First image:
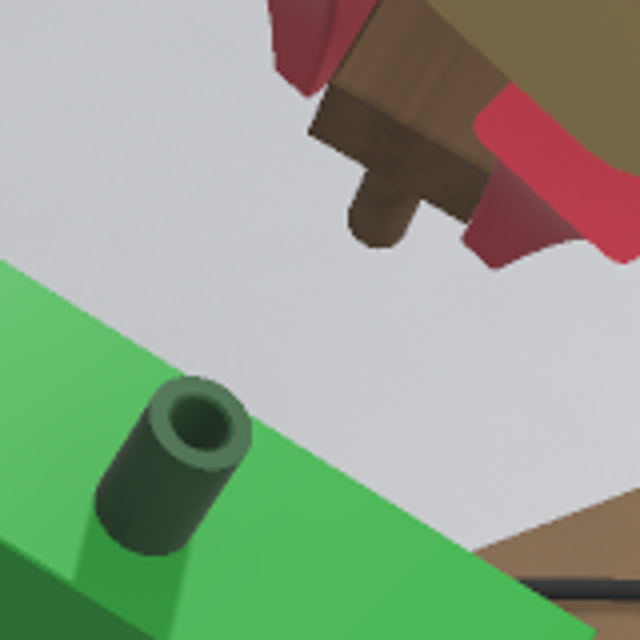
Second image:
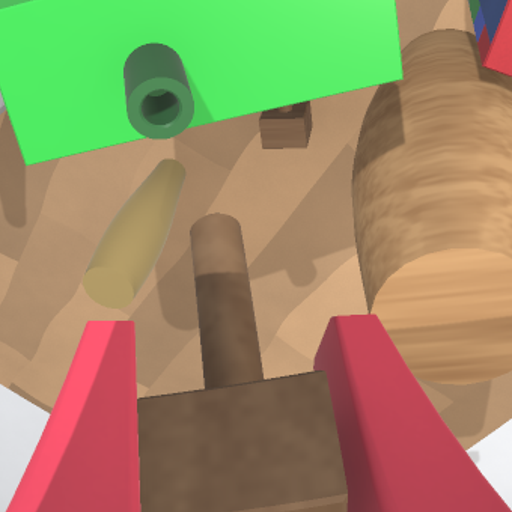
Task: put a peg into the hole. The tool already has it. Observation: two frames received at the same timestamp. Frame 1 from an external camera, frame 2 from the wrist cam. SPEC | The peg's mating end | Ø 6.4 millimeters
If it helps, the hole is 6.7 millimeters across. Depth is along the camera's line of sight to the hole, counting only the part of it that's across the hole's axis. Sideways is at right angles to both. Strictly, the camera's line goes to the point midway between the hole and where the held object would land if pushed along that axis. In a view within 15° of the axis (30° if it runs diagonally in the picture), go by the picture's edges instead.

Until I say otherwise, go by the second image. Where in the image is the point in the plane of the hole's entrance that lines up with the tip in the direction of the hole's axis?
(181, 97)

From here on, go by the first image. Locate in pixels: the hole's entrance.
(201, 422)

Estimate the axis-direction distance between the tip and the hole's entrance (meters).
0.0414

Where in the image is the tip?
(376, 223)

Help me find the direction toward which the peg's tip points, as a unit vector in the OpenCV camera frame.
[-0.22, 0.32, 0.92]

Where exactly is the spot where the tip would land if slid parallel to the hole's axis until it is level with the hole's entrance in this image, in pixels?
(238, 434)

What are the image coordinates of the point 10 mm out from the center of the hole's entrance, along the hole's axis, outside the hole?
(232, 373)

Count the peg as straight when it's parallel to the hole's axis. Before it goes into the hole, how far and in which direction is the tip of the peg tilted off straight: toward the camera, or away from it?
15° away from the camera

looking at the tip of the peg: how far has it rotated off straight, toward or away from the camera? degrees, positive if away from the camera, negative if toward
+15°

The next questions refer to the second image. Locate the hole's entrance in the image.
(160, 109)

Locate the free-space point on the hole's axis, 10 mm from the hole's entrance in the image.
(165, 133)

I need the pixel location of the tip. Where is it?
(214, 226)

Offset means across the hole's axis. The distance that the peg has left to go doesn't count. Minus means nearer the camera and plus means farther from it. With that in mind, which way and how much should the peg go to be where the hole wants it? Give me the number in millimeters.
+1.4 mm

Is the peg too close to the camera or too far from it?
Too close

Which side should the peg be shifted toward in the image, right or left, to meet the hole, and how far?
Left, 4.0 mm
